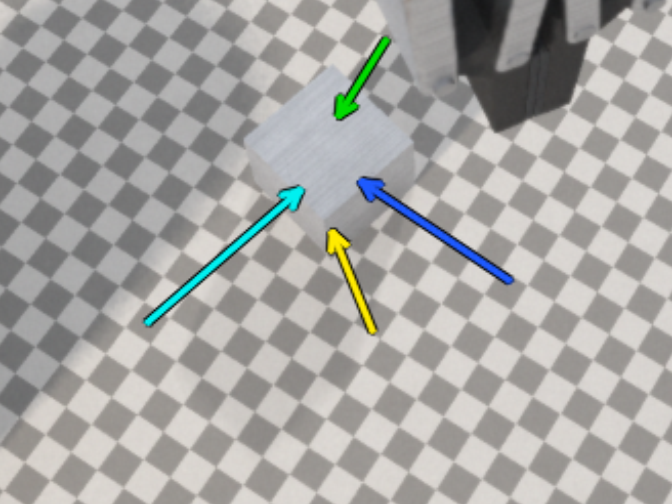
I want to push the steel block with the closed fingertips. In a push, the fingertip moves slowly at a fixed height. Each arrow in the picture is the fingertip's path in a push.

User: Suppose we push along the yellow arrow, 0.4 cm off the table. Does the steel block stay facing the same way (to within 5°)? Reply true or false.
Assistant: false

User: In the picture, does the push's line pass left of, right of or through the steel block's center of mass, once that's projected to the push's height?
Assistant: Left of it

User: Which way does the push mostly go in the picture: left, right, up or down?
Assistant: up

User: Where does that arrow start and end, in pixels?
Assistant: From (372, 330) to (332, 232)
